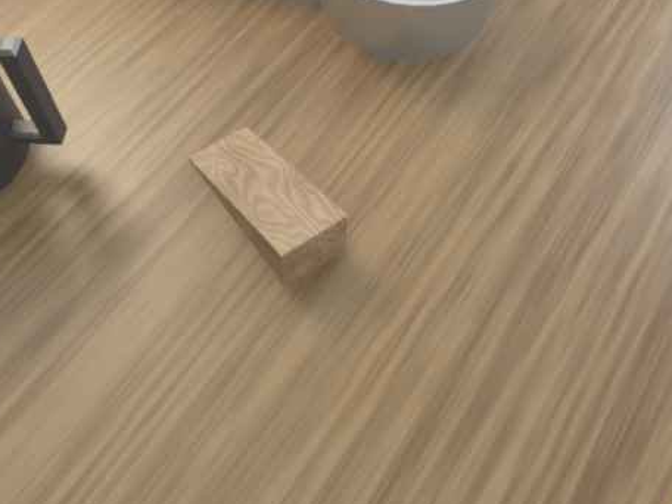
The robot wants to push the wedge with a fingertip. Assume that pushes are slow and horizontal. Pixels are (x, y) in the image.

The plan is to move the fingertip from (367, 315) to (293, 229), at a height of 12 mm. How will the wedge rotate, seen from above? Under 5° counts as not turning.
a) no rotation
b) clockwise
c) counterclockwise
a
